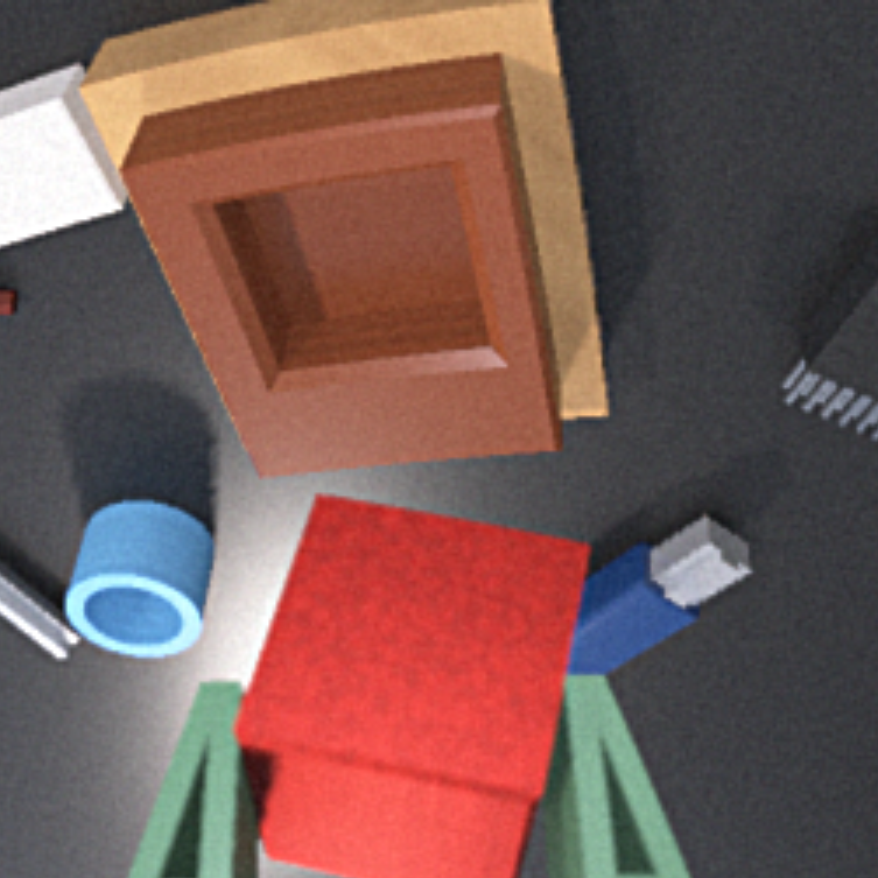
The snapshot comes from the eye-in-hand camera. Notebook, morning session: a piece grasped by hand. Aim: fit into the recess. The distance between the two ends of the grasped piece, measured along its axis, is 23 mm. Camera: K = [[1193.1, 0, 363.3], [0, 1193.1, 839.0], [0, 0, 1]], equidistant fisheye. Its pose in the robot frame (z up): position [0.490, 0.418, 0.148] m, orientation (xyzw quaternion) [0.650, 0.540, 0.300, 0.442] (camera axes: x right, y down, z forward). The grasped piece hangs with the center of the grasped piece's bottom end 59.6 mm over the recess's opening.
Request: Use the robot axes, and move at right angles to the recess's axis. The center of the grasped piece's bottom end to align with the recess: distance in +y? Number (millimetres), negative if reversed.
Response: -16.4
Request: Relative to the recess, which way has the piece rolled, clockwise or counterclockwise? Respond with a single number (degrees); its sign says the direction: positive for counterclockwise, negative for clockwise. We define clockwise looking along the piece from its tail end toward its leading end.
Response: -12
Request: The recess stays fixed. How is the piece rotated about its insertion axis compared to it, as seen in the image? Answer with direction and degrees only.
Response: clockwise 12 degrees
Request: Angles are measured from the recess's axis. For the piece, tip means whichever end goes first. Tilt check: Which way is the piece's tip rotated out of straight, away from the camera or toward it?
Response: The tip is rotated 2° toward the camera.
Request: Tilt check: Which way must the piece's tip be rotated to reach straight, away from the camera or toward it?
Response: The tip must be rotated 2° away from the camera.
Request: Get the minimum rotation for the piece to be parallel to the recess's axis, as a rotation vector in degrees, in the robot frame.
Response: [-9, 0, 0]
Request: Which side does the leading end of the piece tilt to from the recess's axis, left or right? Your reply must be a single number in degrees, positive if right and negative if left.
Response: 9
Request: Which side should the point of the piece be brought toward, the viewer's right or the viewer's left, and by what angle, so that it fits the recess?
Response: The viewer's left, 9°
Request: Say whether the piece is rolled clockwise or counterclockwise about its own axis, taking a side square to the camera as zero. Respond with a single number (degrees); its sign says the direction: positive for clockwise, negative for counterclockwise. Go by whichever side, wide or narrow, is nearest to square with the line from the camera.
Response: -7
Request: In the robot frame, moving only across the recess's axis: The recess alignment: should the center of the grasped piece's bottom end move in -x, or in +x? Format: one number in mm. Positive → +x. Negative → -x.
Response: 11.2
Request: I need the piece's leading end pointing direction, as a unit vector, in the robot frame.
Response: [0.01, 0.16, -0.99]
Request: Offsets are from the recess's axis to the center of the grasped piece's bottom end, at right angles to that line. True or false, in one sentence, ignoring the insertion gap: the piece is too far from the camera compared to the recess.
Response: False, it is not too far from the camera.
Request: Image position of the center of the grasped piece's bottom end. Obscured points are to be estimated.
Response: (448, 592)
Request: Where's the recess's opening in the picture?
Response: (356, 285)
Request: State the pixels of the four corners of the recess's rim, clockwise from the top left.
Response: (210, 213), (449, 175), (490, 357), (278, 381)
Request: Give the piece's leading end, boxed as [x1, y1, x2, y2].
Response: [327, 494, 581, 679]
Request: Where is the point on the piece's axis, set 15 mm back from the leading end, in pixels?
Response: (408, 745)
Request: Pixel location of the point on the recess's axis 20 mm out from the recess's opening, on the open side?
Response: (340, 390)
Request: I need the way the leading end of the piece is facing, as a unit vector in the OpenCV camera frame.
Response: [0.25, -0.89, 0.39]
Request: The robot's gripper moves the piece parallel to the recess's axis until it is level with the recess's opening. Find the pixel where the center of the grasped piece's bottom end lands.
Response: (470, 196)
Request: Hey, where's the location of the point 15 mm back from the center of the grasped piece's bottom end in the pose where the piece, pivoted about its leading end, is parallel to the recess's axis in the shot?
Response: (439, 746)
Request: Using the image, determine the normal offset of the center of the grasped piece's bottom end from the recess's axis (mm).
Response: 19.9
